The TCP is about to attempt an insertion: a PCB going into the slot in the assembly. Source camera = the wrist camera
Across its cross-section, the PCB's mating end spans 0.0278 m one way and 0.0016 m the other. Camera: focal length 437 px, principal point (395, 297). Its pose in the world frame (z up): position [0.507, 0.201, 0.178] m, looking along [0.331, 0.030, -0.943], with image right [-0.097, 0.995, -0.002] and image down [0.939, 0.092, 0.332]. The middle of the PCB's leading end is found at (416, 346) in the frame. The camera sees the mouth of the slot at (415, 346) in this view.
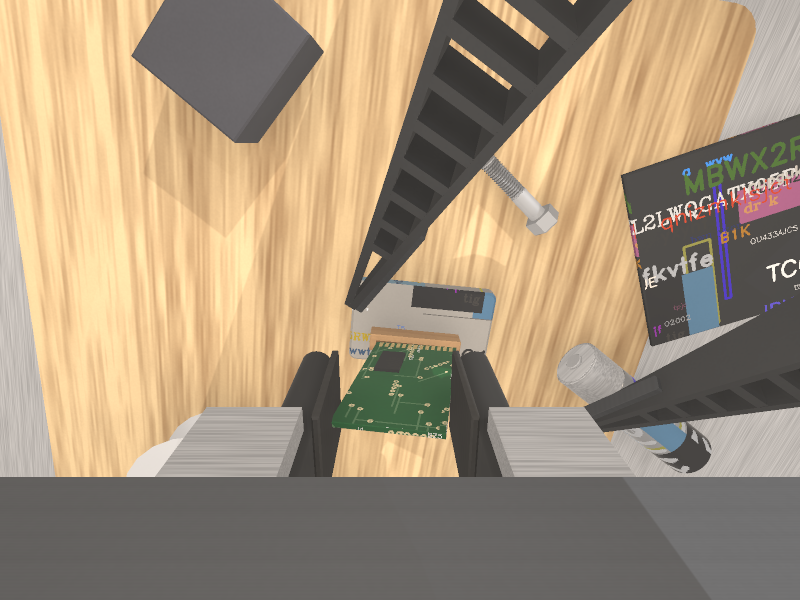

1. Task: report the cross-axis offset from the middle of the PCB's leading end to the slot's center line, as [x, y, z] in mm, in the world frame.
[1.9, 0.0, 0.0]

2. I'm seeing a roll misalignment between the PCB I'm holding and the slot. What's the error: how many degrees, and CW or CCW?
6° CCW

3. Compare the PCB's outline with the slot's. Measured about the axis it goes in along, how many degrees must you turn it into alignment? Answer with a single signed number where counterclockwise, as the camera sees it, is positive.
-6 degrees

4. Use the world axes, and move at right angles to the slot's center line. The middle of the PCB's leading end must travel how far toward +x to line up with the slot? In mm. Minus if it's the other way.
1.9

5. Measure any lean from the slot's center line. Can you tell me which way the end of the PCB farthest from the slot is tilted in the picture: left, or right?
Left

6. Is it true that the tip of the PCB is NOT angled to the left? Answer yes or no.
yes

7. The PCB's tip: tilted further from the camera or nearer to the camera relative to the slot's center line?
further

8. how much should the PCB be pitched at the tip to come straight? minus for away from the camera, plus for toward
+5°

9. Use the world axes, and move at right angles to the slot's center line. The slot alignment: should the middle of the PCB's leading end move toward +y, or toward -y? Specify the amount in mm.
0.0 mm

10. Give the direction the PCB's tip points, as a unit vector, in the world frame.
[0.05, 0.18, -0.98]

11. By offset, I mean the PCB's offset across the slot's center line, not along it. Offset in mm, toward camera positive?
1.9 mm

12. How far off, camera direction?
1.9 mm too close to the camera.
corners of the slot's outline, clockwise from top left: (376, 340), (454, 347), (453, 352), (375, 345)
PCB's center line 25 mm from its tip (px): (404, 378)
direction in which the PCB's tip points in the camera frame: [0.18, -0.27, 0.95]
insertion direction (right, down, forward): [0.00, -0.33, 0.94]
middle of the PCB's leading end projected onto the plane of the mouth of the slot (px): (415, 341)
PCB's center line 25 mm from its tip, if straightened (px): (419, 383)
